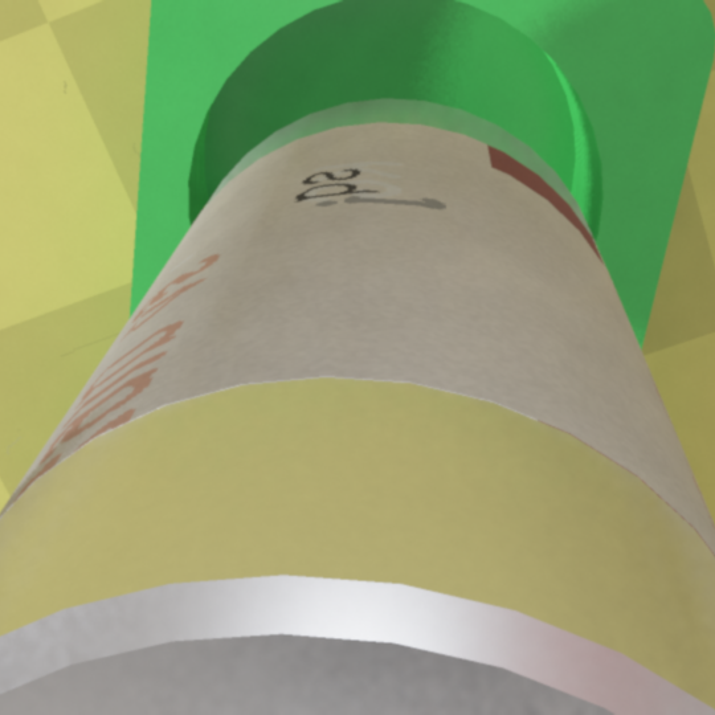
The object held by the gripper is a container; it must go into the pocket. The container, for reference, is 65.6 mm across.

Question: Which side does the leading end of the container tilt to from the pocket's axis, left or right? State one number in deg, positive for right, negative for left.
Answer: 4

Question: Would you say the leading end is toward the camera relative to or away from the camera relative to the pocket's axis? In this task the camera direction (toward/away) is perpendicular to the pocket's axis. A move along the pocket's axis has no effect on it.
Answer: away

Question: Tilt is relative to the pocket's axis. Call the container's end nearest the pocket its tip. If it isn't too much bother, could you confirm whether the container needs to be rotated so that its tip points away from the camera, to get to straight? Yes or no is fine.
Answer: No

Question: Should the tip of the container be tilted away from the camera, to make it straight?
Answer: No
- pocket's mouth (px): x=395, y=206
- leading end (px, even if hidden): x=391, y=304
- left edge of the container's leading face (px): x=202, y=323
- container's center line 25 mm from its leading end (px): x=385, y=363
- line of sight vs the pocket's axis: 17 deg
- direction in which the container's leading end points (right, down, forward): [0.07, -0.37, 0.93]
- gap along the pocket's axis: 28.4 mm
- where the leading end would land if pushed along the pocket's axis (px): x=385, y=247
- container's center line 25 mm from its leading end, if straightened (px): x=398, y=369
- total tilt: 4 deg
